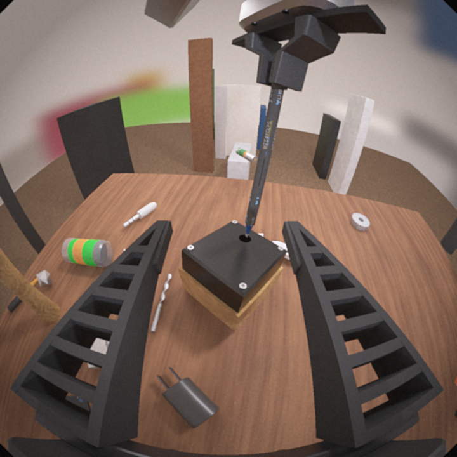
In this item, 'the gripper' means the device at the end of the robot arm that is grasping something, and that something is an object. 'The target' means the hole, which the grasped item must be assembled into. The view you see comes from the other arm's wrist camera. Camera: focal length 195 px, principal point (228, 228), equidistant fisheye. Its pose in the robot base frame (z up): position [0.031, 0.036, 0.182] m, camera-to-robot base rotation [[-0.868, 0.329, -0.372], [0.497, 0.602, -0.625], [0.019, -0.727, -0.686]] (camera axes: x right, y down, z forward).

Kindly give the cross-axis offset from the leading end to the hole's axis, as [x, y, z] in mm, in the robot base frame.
[0.2, -1.5, -0.1]

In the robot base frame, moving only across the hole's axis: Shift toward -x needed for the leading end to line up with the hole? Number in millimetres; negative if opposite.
-0.2

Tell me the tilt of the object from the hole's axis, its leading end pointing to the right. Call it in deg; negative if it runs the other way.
0

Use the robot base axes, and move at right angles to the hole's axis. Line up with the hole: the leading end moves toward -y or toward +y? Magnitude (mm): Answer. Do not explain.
-y, 1.5 mm

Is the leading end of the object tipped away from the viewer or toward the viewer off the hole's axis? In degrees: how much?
0°

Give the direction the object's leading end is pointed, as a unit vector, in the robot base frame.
[0.16, 0.06, -0.98]

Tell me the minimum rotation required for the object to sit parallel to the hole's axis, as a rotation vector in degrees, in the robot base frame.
[0, 0, 0]
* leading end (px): (246, 236)
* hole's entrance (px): (244, 238)
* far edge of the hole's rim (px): (245, 234)
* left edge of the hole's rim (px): (238, 236)
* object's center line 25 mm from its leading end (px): (252, 213)
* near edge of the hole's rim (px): (244, 242)
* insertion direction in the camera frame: [-0.13, 0.81, 0.58]
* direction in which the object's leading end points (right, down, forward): [-0.13, 0.81, 0.58]
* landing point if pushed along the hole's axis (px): (246, 239)
